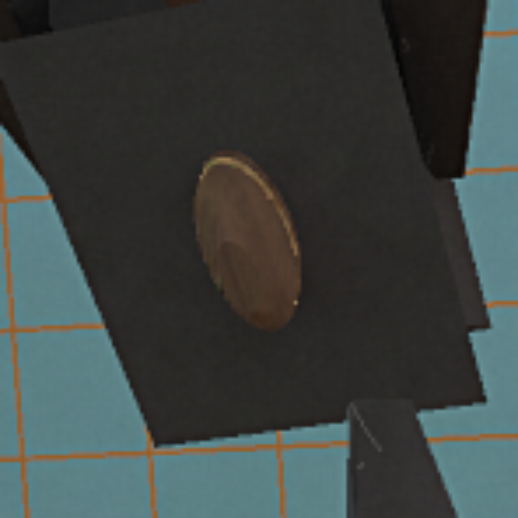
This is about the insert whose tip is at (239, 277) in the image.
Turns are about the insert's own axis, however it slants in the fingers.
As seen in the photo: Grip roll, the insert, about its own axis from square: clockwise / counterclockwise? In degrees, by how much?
Counterclockwise, 7°

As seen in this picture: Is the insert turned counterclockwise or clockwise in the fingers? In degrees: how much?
Counterclockwise, 7°

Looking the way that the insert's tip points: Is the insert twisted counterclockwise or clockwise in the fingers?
Clockwise
